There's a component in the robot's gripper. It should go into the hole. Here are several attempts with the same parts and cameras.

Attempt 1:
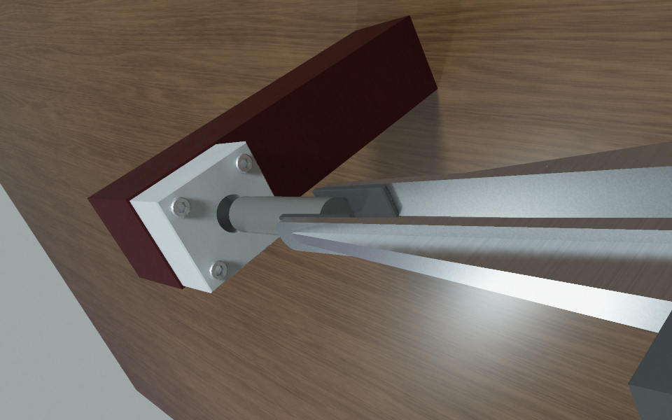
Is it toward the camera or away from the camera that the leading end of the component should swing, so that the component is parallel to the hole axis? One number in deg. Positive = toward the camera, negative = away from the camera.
0
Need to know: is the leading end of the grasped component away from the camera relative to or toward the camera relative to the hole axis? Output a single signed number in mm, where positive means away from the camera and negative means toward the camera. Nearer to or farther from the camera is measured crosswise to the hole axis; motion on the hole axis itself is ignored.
0.1
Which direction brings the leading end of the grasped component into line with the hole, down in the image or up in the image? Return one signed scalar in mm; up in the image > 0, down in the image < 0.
0.0
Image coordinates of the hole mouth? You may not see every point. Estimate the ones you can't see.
[233, 213]
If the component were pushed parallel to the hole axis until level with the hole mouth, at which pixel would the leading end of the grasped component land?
[233, 213]
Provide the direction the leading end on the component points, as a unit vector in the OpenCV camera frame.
[-0.64, -0.02, 0.77]
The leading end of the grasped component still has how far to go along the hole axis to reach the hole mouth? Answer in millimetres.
7.0 mm

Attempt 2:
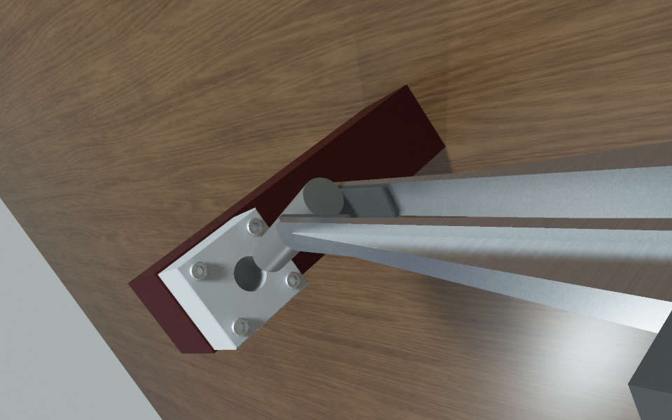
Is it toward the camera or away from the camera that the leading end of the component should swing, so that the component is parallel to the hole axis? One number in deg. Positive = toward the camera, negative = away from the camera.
4
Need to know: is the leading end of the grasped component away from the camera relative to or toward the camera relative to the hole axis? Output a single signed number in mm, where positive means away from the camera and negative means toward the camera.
-2.8
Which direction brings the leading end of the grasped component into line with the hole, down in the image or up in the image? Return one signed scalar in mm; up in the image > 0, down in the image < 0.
-4.4
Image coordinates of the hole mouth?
[250, 273]
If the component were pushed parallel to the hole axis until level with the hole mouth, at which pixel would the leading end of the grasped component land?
[240, 263]
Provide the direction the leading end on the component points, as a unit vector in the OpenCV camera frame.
[-0.40, 0.38, 0.83]
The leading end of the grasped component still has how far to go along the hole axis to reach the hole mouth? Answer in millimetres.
24.2 mm

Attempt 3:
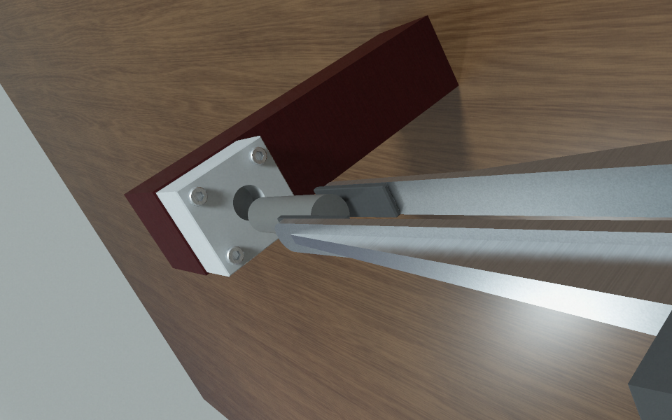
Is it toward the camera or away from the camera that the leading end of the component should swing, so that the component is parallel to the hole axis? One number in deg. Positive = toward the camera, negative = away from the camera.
5
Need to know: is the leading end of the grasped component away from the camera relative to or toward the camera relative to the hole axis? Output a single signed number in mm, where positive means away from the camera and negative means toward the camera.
-3.3
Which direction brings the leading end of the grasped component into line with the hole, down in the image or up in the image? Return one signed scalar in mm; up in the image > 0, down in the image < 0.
4.2
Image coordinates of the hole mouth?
[249, 202]
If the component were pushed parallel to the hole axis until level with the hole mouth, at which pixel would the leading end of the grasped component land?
[241, 214]
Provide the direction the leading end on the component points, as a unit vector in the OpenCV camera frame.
[-0.48, 0.00, 0.88]
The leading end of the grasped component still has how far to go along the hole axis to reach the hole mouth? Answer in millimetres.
18.2 mm

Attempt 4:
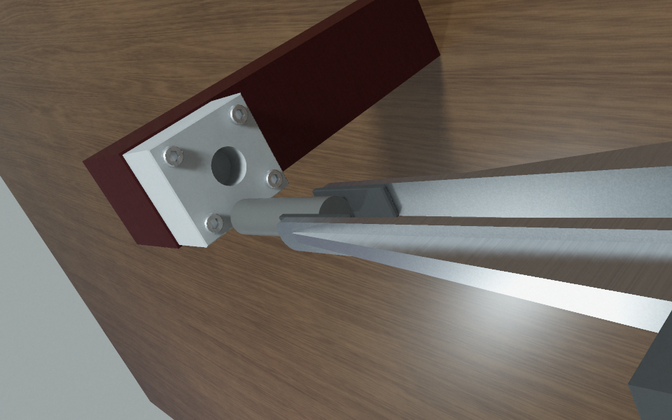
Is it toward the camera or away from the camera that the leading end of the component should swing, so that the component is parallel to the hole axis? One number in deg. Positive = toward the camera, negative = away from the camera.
0
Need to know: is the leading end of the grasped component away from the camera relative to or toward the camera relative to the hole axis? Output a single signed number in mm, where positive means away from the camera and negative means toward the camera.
3.8
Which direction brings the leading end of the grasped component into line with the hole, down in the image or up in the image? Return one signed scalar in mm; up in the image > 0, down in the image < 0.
16.8
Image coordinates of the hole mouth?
[229, 166]
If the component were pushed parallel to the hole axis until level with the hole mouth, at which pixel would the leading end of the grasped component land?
[242, 216]
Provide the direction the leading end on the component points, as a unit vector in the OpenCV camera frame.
[-0.63, 0.00, 0.78]
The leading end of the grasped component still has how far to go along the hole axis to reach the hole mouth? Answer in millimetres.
2.6 mm

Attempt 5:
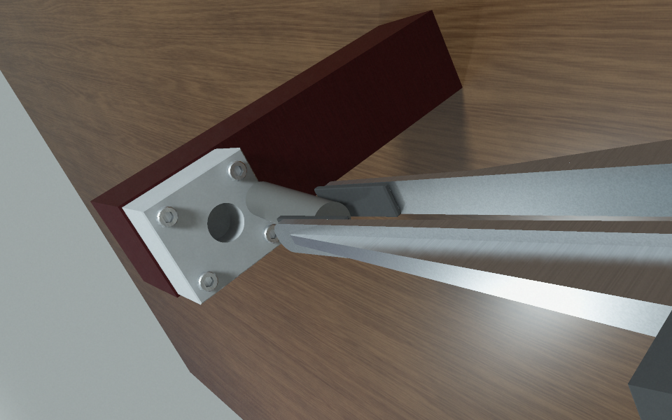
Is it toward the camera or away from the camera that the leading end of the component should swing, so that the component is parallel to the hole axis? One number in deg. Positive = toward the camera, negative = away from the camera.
3
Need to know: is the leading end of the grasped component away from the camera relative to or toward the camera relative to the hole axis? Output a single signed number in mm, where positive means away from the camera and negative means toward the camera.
11.0
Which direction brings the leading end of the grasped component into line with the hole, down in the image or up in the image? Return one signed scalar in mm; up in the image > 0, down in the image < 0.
-9.3
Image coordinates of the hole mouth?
[226, 222]
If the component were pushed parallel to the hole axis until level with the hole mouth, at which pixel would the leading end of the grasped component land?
[260, 198]
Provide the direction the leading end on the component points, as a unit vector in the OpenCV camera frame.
[-0.51, -0.16, 0.85]
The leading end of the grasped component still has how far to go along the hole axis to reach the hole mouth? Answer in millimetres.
1.4 mm

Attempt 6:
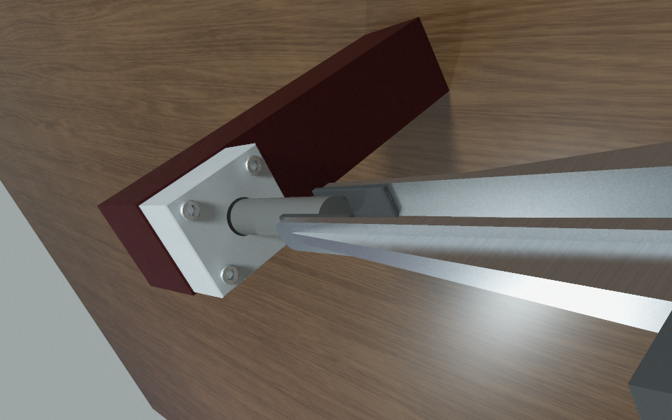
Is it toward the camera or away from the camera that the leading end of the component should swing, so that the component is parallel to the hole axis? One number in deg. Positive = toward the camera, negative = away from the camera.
0
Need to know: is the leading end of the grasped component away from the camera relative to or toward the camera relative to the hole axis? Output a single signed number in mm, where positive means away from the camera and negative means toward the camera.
0.0
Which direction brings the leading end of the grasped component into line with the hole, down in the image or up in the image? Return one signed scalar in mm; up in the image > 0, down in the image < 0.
0.0
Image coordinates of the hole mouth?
[244, 216]
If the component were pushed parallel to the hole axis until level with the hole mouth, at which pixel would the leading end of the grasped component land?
[244, 216]
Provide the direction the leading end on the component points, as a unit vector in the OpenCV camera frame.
[-0.63, 0.00, 0.78]
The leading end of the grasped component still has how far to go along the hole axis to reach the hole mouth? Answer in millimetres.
1.4 mm

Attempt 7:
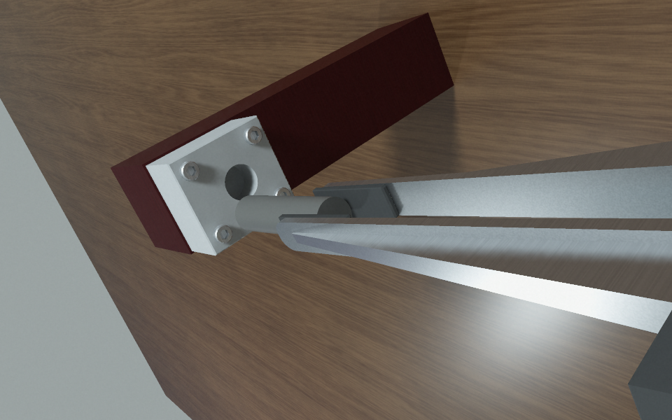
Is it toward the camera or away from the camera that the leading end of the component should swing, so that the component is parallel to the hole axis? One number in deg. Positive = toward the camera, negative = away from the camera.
0
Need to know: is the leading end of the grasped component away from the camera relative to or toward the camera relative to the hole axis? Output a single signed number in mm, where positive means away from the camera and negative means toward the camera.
-4.5
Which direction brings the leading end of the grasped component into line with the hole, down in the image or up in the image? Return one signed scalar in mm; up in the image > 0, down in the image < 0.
10.4
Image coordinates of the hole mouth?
[241, 182]
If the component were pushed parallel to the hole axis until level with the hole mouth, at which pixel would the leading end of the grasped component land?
[229, 211]
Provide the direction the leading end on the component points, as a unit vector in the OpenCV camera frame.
[-0.59, -0.03, 0.81]
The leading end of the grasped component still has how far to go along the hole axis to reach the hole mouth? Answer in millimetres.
16.3 mm
